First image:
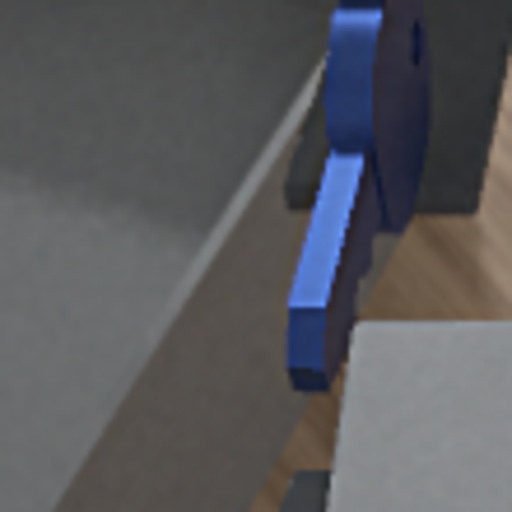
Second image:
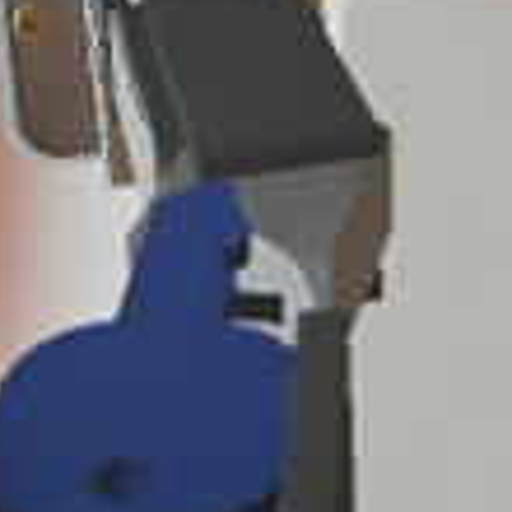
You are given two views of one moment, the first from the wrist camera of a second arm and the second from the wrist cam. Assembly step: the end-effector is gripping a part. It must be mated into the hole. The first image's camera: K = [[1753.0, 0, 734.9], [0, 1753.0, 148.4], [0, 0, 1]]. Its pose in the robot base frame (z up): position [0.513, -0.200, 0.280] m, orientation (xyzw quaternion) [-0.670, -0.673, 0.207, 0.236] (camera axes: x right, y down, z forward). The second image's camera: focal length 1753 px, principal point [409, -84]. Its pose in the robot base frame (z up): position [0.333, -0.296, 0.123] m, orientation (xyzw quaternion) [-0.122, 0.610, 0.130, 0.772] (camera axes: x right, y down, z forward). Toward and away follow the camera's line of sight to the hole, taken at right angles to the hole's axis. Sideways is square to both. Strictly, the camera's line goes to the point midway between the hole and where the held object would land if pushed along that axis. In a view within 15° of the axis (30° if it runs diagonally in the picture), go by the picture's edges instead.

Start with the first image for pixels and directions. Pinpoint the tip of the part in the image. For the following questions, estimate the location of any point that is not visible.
[308, 380]
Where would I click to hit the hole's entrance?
[459, 387]
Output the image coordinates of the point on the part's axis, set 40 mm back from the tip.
[402, 14]
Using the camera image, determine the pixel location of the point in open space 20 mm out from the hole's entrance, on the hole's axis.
[481, 161]
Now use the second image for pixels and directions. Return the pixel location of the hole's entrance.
[230, 304]
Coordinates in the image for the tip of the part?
[217, 196]
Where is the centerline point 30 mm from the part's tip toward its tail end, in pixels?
[144, 438]
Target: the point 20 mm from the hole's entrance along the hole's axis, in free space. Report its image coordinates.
[151, 453]
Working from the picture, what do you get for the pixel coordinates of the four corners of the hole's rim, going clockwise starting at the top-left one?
[176, 283], [283, 294], [284, 325], [178, 314]
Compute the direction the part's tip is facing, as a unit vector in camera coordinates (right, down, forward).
[0.06, -0.39, 0.92]
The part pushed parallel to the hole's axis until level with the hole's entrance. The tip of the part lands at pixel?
[218, 194]
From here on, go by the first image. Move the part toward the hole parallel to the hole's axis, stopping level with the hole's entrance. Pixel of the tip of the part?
[307, 384]
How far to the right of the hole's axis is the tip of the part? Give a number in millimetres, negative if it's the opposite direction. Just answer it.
-10.4
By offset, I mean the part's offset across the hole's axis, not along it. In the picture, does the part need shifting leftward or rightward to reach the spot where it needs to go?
It needs shifting rightward.
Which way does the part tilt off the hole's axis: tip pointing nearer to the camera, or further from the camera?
Nearer
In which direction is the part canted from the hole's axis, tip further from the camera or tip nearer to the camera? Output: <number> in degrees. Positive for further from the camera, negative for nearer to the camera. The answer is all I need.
-7
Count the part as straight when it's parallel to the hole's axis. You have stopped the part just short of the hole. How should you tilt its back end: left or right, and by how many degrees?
Left, 4°
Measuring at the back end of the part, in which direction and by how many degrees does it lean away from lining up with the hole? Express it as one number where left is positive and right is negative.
-4°
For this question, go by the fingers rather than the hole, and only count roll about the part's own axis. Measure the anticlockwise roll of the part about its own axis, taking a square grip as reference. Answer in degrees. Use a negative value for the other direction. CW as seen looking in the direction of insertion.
0
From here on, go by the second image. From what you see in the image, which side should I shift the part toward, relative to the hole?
The right
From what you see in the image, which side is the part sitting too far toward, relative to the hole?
The left
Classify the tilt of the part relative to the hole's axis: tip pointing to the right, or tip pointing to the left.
Left
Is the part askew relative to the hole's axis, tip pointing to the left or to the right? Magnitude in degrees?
Left, 8 deg
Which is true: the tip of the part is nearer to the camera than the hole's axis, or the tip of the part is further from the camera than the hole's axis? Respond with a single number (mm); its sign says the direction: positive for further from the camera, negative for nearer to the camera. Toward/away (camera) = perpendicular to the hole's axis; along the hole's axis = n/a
-9.1
